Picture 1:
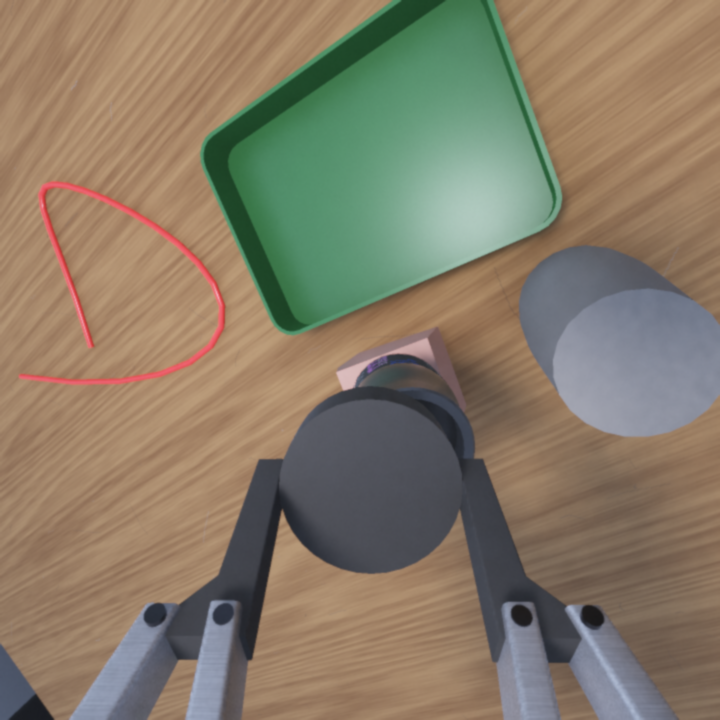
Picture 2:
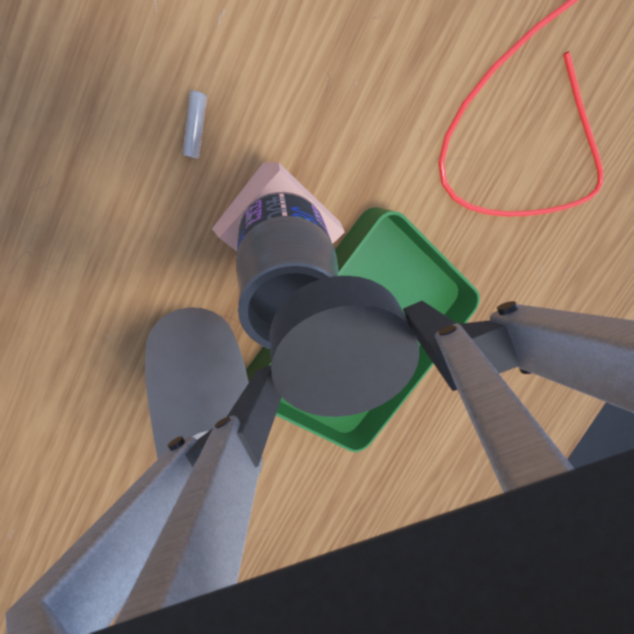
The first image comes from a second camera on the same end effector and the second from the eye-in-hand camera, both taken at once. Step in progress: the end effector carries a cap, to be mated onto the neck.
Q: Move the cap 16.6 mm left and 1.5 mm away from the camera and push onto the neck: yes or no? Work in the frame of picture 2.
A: Yes. It's already straight, so go ahead.
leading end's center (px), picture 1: (370, 464)
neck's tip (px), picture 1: (412, 449)
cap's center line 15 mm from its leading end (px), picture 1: (370, 482)
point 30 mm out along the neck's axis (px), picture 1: (421, 481)
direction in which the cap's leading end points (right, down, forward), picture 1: [0.02, -0.14, 0.99]
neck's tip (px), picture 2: (293, 312)
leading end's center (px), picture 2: (337, 333)
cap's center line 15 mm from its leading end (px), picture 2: (344, 358)
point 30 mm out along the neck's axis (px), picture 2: (299, 356)
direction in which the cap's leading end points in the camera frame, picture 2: [-0.13, -0.58, 0.80]
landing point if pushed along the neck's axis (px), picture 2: (328, 302)
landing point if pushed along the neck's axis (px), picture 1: (370, 442)

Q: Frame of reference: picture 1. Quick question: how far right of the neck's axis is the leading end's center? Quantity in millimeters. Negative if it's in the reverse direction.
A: -15.9

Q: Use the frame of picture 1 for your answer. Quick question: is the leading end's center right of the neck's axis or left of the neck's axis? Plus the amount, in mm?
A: left, 15.9 mm
